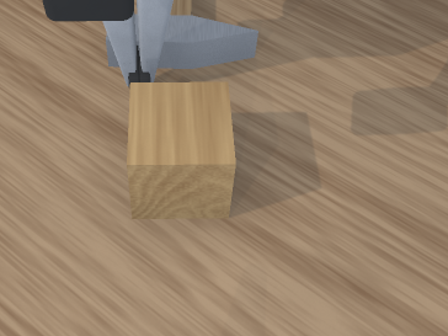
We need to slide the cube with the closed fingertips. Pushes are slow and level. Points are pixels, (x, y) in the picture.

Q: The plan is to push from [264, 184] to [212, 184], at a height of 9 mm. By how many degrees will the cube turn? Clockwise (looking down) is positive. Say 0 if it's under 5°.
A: 12

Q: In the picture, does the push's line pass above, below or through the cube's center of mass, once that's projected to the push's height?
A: Below it

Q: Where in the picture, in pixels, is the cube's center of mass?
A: [179, 150]
